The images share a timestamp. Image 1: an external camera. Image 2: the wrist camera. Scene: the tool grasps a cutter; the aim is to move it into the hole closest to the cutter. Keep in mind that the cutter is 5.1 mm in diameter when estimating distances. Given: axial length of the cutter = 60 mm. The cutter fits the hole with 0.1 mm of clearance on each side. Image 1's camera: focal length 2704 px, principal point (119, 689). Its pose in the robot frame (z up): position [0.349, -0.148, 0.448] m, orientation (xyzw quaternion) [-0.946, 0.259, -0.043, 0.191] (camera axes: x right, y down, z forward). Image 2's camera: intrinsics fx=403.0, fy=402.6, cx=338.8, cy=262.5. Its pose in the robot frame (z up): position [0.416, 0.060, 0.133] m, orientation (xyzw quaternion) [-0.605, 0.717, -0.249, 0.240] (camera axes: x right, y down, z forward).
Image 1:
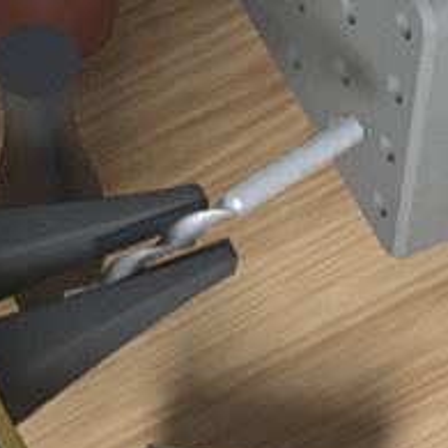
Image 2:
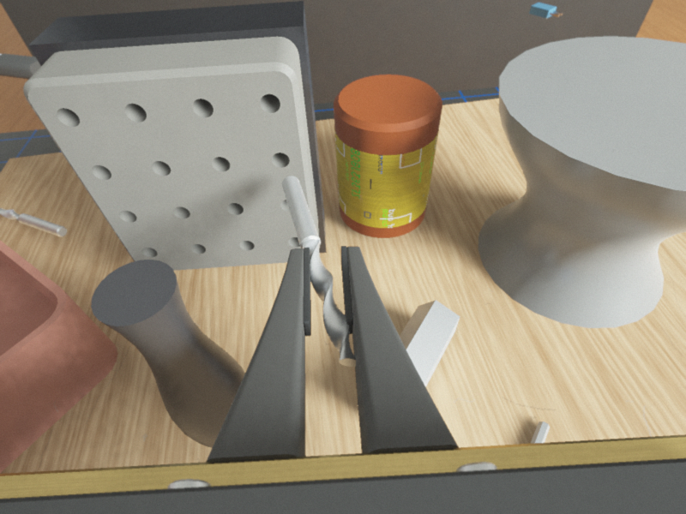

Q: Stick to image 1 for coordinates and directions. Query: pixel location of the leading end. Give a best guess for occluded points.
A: (356, 125)
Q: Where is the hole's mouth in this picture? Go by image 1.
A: (394, 88)
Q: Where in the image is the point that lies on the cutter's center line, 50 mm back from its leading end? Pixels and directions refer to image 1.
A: (120, 274)
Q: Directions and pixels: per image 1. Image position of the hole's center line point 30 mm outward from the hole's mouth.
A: (235, 152)
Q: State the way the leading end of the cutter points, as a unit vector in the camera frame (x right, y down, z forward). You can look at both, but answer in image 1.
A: [0.80, -0.54, 0.26]
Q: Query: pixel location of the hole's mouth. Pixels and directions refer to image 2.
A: (280, 160)
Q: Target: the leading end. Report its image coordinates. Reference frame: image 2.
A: (290, 182)
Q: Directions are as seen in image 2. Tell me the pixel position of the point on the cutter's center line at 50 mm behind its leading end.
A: (335, 319)
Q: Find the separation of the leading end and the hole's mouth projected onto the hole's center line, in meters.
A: 0.009 m
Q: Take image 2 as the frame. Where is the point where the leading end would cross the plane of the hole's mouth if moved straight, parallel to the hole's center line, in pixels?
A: (291, 164)
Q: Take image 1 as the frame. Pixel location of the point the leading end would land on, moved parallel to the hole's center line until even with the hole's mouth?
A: (401, 107)
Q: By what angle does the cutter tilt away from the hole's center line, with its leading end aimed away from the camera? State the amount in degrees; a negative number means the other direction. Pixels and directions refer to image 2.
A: +5
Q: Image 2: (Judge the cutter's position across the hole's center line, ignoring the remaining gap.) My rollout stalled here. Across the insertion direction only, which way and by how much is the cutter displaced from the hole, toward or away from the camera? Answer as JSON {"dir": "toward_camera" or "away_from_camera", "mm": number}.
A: {"dir": "away_from_camera", "mm": 1}
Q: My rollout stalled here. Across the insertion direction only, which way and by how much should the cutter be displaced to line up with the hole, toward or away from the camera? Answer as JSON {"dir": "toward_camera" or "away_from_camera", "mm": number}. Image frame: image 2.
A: {"dir": "toward_camera", "mm": 1}
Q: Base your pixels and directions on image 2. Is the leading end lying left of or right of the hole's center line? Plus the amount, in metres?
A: Right, 0.003 m
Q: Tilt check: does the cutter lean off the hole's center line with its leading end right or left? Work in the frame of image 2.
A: Left
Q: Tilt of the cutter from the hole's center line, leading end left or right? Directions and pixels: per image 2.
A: Left
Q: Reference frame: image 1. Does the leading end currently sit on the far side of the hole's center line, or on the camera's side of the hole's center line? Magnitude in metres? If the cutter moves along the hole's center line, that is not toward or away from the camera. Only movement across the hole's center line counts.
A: 0.000 m
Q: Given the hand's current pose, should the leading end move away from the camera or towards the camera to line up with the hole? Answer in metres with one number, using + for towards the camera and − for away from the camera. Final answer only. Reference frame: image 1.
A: 0.000
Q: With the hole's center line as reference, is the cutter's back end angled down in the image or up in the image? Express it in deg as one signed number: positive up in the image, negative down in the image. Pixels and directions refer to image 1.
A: -9
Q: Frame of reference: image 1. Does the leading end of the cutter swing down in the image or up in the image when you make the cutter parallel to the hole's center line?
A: Down
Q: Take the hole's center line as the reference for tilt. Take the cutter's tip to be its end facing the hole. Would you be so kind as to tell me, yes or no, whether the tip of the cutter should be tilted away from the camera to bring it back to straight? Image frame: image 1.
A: No
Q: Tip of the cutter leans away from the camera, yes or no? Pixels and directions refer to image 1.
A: Yes
